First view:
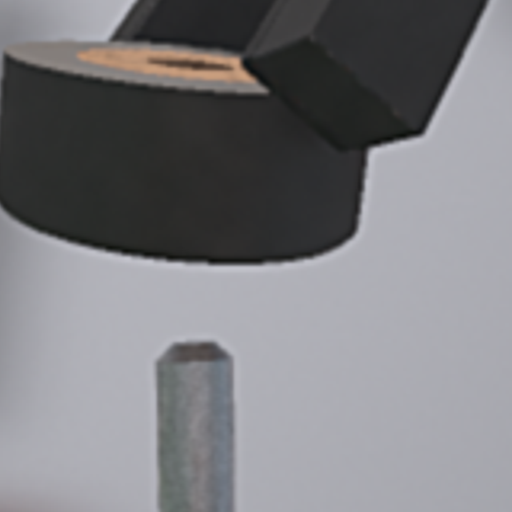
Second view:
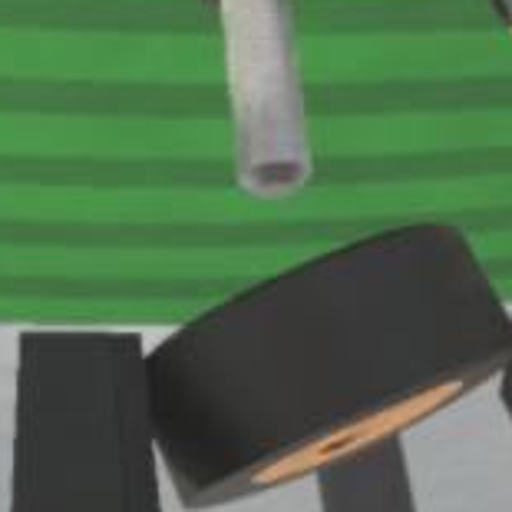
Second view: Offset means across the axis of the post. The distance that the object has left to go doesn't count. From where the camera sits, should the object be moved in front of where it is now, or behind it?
in front
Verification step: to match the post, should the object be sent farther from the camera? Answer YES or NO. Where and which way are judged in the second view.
NO
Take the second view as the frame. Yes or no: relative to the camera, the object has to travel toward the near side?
Yes
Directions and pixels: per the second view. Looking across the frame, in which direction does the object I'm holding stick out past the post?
To the right.
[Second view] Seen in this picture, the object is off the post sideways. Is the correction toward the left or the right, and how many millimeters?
Toward the left, 1 mm
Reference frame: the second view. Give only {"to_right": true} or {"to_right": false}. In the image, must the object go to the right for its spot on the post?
{"to_right": false}
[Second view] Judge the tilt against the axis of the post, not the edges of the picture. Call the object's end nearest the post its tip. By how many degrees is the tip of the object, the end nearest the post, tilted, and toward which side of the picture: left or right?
18° to the left
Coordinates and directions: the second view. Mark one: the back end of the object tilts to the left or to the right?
right
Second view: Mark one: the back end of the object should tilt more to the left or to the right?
left
